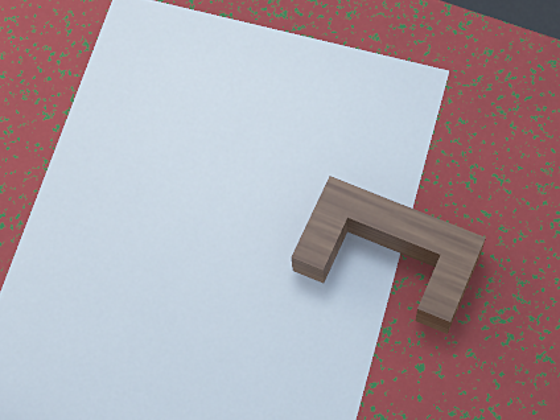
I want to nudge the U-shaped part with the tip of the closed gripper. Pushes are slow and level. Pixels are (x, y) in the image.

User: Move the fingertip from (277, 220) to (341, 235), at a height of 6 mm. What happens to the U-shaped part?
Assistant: It slides along with almost no turn.

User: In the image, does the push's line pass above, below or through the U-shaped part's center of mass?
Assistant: Through it

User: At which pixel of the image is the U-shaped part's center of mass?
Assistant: (392, 245)

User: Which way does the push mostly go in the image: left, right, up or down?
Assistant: right
